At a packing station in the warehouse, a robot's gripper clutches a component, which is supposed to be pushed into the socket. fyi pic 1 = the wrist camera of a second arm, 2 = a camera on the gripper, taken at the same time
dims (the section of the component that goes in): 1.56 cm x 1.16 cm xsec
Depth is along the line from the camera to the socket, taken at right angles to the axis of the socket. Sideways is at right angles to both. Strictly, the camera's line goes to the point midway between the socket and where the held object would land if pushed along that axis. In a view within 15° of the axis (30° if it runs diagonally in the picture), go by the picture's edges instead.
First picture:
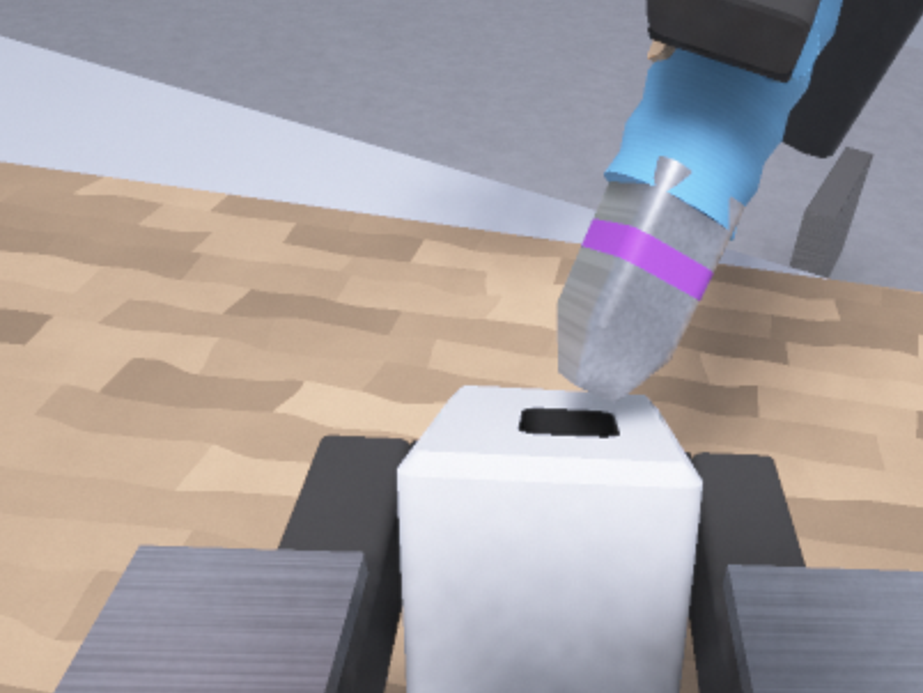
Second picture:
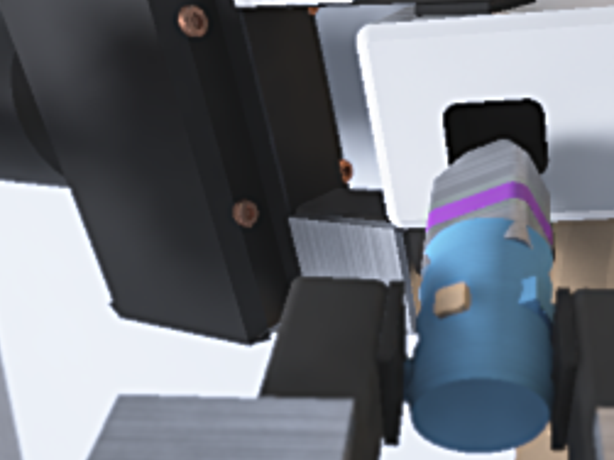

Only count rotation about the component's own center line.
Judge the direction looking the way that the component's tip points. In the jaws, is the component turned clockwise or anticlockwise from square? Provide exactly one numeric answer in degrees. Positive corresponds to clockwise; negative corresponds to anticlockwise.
-29

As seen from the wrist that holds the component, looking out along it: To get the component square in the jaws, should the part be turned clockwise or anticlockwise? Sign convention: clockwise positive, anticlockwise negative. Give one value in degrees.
29
